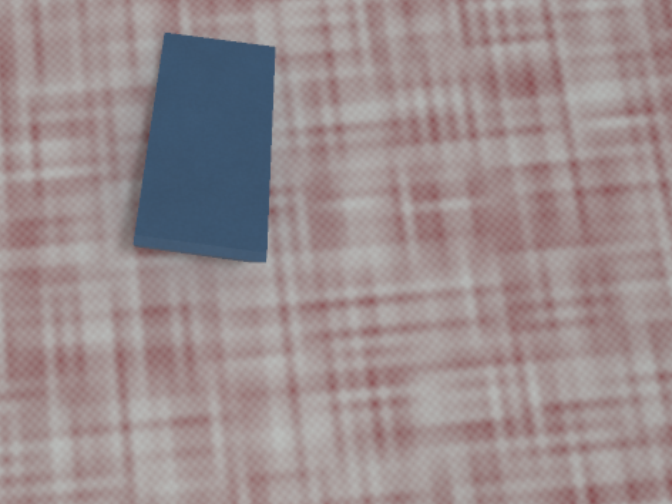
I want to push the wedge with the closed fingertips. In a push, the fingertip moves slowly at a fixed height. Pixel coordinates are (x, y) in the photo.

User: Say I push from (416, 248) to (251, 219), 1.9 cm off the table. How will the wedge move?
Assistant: It slides, and turns clockwise by about 25° (seen from above).
